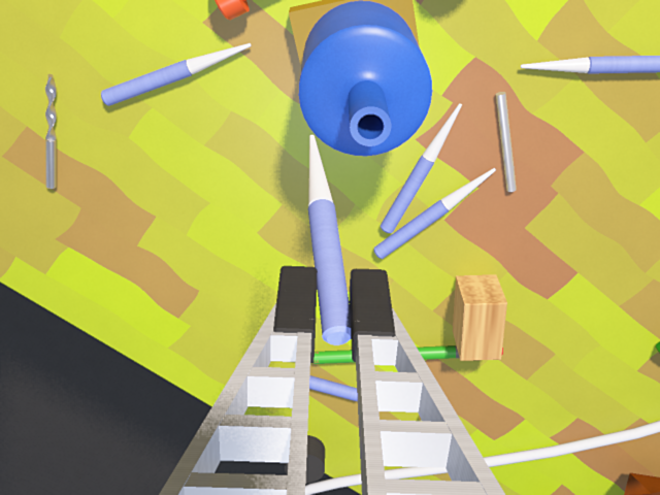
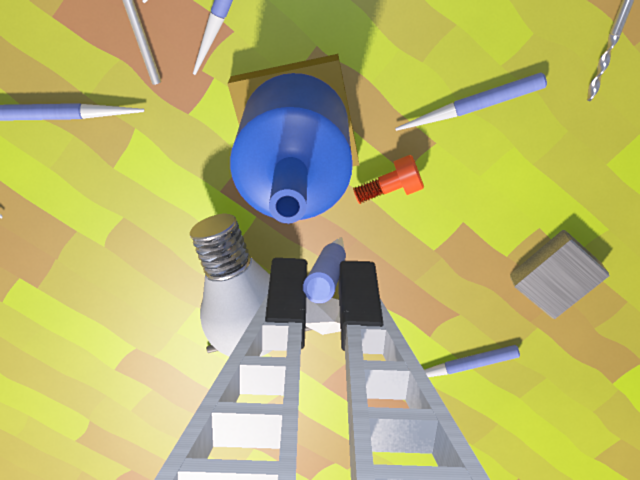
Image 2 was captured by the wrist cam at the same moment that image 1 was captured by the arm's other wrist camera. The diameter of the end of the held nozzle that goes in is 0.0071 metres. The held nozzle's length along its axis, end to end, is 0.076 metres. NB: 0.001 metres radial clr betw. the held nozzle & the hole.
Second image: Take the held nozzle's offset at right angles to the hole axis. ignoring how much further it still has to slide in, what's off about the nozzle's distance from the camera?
it's too far
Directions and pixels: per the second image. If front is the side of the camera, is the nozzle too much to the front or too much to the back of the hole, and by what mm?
Too much to the back, 3 mm.
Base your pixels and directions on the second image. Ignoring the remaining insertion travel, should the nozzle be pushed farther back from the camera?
No.
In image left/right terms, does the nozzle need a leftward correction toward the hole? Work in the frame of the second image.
Yes
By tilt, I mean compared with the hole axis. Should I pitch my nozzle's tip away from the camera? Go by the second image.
No.
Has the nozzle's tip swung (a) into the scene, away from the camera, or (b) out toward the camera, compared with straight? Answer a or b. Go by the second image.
a
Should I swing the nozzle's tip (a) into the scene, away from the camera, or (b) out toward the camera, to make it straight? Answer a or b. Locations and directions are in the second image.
b
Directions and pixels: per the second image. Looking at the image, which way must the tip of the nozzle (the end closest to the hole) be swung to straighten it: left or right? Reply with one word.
left
